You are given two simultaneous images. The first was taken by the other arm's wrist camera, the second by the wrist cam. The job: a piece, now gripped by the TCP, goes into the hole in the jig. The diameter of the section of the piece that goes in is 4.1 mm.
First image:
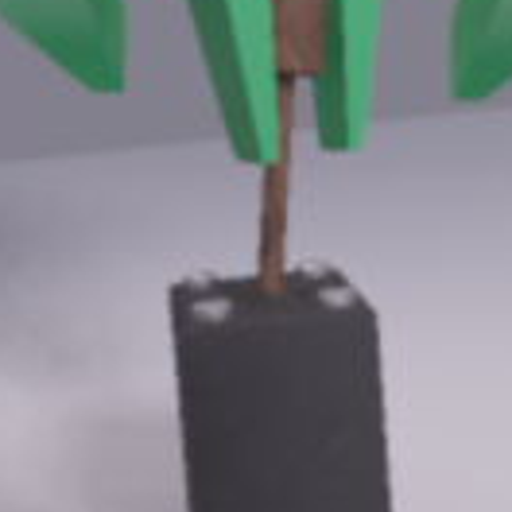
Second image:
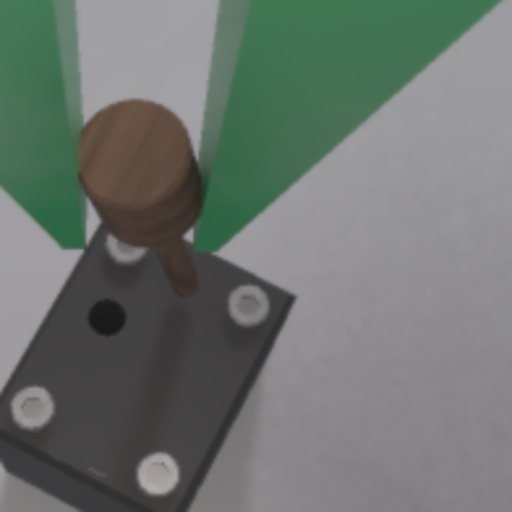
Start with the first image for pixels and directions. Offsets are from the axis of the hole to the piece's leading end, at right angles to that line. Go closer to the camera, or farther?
Farther.

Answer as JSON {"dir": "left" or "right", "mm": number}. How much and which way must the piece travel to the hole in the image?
{"dir": "right", "mm": 7}

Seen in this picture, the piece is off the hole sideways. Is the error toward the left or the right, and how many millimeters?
Toward the left, 7 mm

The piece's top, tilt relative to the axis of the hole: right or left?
Right

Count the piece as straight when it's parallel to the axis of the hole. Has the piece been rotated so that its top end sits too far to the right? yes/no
yes

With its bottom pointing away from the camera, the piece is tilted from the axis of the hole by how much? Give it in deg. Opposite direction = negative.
-5.6
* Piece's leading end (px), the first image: x=269, y=293
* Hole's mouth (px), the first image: x=311, y=292
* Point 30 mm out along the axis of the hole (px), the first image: x=297, y=108
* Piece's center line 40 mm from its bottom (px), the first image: x=283, y=37
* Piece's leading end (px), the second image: x=185, y=284
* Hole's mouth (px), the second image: x=107, y=317
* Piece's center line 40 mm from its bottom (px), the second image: x=142, y=179
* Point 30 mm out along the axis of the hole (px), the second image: x=104, y=249
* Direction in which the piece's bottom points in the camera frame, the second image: [0.11, 0.27, 0.96]
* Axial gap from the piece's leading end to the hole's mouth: 2 mm
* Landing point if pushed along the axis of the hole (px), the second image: x=184, y=288
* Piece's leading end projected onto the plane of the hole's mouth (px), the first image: x=270, y=307
